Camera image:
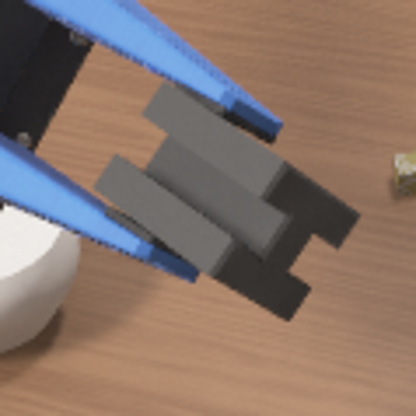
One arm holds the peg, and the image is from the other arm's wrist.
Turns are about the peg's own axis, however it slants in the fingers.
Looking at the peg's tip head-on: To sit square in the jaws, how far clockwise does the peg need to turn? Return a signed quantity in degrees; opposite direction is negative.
-3
